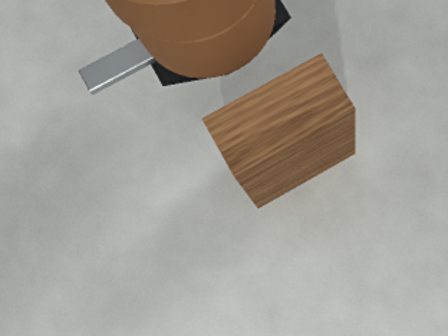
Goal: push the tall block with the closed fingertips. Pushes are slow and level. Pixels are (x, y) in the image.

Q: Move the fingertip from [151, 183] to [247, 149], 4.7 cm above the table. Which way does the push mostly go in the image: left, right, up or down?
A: right

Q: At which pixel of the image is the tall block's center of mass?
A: [286, 138]

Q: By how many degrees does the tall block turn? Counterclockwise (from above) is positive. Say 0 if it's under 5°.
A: 0
